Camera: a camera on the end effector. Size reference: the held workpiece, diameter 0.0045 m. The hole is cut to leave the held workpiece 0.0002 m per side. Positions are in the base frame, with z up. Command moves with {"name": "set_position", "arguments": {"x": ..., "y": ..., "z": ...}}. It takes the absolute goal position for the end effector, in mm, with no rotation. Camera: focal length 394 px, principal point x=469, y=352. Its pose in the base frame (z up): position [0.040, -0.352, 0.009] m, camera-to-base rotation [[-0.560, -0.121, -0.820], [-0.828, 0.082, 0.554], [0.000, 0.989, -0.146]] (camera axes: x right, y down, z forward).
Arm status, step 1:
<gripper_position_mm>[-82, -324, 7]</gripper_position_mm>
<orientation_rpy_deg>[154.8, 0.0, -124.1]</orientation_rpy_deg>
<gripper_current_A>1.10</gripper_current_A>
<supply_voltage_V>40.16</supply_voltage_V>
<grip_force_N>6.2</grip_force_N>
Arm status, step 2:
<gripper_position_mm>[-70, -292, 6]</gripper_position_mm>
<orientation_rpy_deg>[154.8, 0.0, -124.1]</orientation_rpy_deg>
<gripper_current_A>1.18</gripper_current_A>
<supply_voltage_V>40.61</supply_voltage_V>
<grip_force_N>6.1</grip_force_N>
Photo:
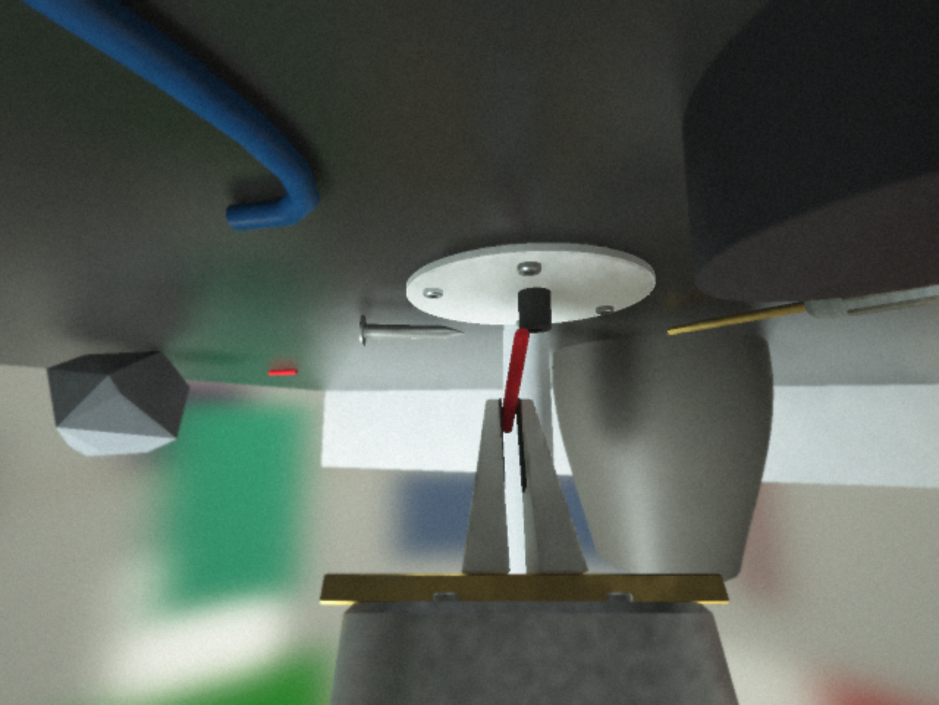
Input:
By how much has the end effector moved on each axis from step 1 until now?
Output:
[12, 32, -1]
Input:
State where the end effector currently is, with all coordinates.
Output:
[-70, -292, 6]
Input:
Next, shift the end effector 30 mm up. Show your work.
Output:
Now at [-70, -292, 6]
Move by [0, 0, 30]
x: -70 + 0 = -70
y: -292 + 0 = -292
z: 6 + 30 = 36
=> {"name": "set_position", "arguments": {"x": -70, "y": -292, "z": 36}}
